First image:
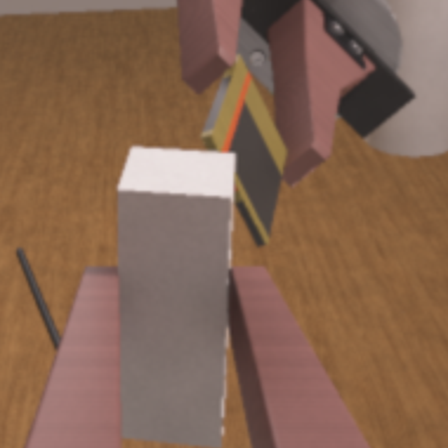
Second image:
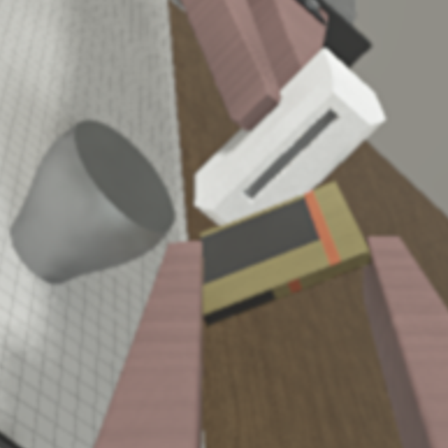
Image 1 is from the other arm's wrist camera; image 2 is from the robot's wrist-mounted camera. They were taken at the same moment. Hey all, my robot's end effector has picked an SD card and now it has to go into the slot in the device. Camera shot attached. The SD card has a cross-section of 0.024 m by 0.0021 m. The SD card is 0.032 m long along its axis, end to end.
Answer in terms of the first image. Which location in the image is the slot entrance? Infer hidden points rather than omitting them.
[194, 252]
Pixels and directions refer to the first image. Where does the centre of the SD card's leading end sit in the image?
[234, 192]
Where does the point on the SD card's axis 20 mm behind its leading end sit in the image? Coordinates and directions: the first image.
[251, 134]
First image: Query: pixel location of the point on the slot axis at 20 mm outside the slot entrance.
[202, 193]
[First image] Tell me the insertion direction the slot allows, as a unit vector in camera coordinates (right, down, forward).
[-0.15, 0.29, -0.95]
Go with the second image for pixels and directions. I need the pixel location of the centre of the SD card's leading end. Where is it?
[270, 212]
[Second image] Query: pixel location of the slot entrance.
[290, 155]
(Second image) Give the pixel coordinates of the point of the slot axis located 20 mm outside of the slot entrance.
[299, 205]
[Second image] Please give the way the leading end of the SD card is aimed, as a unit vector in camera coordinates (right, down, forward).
[-0.03, -0.08, 1.00]
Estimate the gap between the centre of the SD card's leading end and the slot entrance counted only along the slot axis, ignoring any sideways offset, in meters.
0.0258
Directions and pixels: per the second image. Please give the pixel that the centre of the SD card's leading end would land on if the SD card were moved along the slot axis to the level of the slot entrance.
[262, 146]
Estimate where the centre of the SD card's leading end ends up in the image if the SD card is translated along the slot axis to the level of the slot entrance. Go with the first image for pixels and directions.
[229, 269]
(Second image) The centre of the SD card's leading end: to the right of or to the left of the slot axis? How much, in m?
0.0051 m left
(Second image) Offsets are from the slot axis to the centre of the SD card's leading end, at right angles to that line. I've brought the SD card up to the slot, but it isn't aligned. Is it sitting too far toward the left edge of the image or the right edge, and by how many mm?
The left edge, 5.1 mm
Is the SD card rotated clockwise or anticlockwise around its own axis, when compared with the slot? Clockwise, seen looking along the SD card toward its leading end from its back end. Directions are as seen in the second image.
clockwise
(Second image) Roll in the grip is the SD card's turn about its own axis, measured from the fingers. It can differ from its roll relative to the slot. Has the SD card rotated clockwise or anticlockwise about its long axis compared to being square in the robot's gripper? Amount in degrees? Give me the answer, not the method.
20° anticlockwise
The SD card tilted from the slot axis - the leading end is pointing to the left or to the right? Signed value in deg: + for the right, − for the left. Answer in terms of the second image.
-2
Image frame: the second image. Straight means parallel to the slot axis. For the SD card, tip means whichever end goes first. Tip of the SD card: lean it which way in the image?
Right
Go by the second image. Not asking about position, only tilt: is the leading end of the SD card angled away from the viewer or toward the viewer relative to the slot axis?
away
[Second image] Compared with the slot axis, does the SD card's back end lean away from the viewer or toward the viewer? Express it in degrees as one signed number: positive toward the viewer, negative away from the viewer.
11
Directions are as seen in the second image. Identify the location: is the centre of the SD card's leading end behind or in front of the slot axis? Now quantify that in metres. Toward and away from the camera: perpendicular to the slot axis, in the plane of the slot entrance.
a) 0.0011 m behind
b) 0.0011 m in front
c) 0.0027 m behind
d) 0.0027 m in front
d
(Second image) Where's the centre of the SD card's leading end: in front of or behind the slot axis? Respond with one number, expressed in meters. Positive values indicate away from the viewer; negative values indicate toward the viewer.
-0.0027
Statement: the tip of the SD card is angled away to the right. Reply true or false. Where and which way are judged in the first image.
false
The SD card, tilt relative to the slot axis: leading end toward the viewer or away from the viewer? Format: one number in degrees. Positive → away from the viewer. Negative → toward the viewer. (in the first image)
9
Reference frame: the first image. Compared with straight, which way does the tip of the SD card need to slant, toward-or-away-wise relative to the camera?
Toward the camera
